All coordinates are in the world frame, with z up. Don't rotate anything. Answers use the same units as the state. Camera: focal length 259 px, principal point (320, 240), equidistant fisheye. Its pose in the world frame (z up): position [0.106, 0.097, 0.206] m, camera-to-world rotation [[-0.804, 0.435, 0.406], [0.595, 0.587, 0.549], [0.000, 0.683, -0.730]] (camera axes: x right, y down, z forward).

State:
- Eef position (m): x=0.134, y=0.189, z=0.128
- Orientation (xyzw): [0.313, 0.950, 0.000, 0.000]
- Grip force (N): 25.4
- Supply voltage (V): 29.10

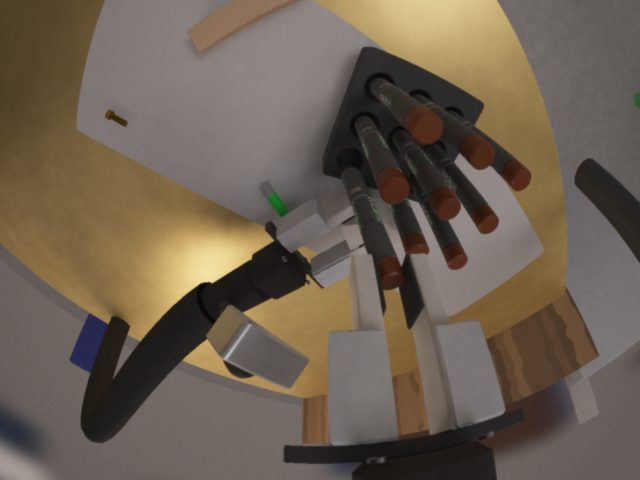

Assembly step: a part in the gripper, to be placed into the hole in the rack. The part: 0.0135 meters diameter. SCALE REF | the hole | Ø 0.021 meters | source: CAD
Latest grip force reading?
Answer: 25.4 N
